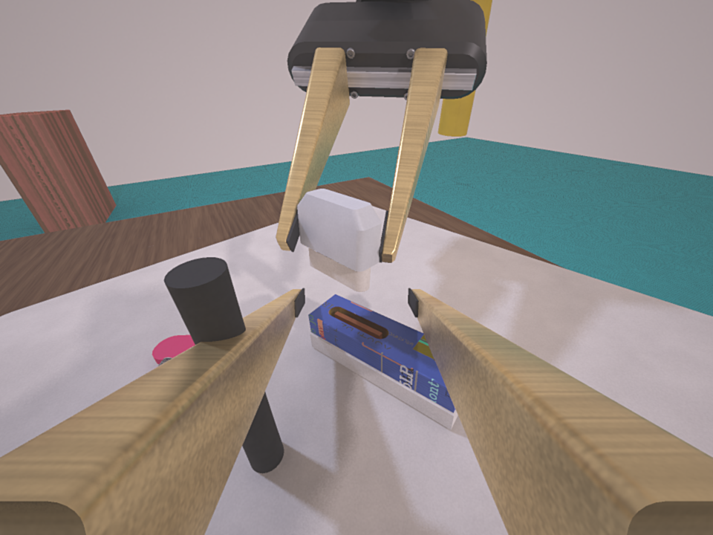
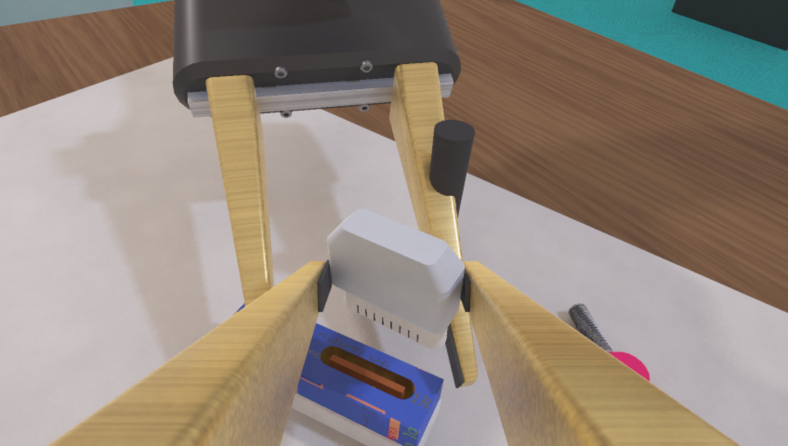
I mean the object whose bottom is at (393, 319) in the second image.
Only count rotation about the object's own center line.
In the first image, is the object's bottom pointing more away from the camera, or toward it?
away

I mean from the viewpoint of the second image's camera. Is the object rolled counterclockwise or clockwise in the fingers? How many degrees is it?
31 degrees clockwise

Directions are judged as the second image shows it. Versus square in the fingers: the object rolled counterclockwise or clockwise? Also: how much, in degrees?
31 degrees clockwise
